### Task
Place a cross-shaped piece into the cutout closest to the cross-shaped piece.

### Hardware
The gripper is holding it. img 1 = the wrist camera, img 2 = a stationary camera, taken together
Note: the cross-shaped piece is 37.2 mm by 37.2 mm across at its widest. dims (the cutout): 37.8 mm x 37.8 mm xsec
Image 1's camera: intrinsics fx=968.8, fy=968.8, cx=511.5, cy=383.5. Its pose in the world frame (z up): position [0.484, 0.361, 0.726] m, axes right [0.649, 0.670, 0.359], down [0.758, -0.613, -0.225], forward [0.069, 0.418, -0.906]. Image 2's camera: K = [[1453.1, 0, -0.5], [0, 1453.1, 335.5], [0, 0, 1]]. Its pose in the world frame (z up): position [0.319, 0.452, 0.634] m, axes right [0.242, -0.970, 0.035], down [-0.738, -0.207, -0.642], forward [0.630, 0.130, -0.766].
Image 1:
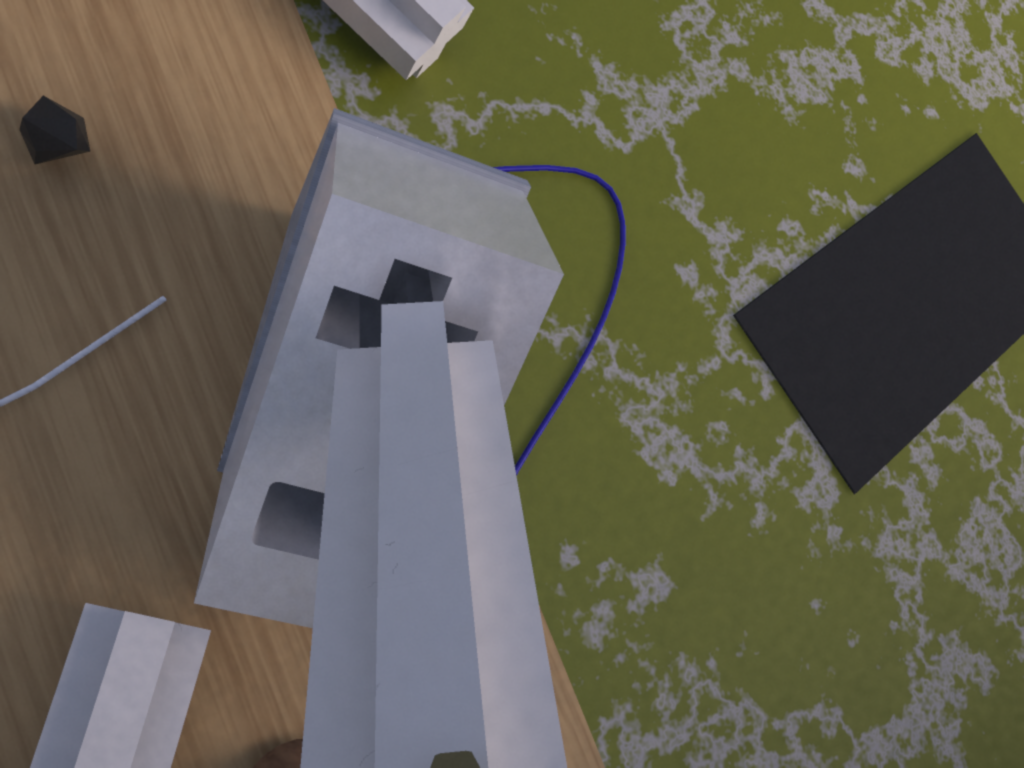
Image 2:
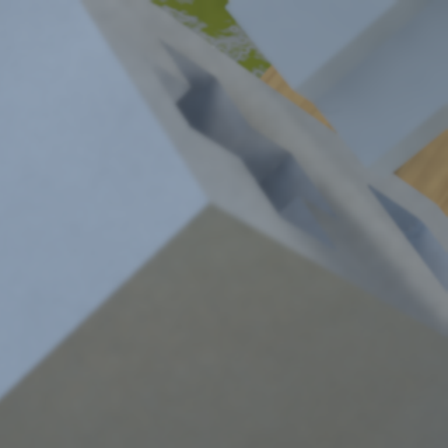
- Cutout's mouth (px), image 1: (397, 334)
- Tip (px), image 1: (417, 370)
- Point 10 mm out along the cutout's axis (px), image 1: (399, 352)
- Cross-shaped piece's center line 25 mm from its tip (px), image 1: (419, 429)
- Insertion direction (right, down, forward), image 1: [-0.14, -0.47, 0.87]
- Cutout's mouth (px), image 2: (245, 141)
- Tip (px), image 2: (292, 71)
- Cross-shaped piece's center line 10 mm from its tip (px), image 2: (349, 22)
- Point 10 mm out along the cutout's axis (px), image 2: (299, 90)
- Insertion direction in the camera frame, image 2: [-0.66, 0.64, 0.39]
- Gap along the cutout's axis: 10.2 mm
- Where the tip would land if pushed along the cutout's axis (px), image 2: (238, 122)
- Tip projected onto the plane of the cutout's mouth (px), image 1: (415, 351)
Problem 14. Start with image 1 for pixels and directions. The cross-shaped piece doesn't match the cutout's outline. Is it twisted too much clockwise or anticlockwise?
anticlockwise
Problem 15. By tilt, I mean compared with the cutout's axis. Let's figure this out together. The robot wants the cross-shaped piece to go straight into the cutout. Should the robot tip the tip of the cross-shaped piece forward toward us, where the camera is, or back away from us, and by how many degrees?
Back away from us, 5 degrees.
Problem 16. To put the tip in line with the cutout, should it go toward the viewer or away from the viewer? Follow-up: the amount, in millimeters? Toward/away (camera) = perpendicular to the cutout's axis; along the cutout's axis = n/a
Toward, 5.1 mm
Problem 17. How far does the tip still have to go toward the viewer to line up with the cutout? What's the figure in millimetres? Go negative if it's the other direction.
5.1
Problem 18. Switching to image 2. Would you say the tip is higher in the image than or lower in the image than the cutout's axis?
Higher
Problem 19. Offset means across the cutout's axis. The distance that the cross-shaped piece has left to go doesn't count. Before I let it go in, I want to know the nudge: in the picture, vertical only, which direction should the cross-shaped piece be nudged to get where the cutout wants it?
Down
